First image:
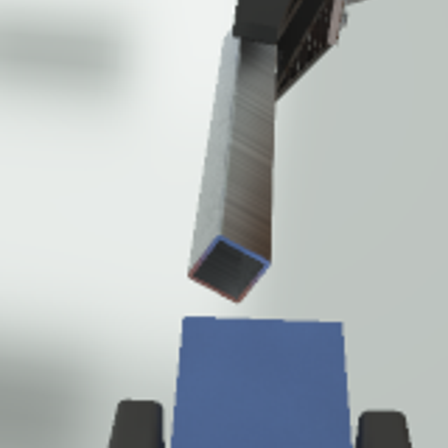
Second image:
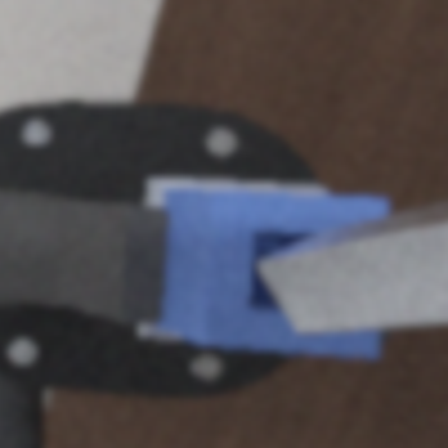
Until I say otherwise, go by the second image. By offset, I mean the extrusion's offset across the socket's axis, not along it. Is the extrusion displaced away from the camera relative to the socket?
No
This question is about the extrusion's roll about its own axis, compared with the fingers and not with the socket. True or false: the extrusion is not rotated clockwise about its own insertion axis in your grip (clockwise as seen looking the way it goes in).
True
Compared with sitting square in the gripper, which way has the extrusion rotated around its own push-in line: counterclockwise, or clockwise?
It has rotated counterclockwise, by 27 degrees.
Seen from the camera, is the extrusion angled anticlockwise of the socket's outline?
Yes
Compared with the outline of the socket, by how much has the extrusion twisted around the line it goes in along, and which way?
Anticlockwise, 30°.
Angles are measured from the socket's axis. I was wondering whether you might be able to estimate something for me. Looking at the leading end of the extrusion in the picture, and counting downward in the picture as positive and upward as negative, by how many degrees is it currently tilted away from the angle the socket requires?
+9°
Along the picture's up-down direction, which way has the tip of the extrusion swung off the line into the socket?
Downward
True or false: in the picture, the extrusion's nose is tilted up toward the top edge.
False
